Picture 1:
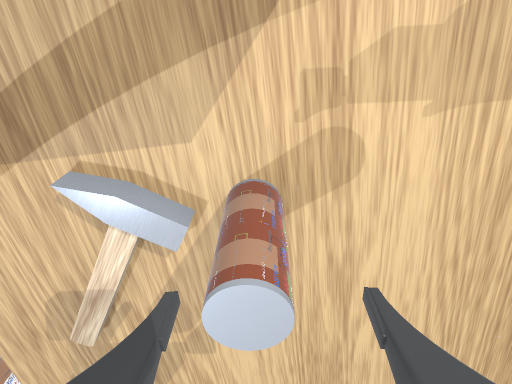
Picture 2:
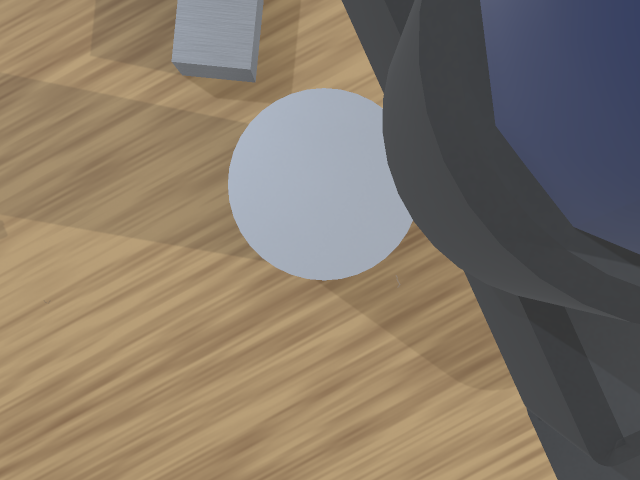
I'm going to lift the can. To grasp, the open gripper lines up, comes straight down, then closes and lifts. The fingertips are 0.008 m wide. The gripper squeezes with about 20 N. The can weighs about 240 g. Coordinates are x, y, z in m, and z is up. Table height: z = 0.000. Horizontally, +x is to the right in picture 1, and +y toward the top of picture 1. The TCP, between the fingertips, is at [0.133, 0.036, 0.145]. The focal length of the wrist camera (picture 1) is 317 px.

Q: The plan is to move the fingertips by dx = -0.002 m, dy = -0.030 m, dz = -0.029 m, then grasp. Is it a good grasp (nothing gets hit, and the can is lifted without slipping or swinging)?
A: Yes
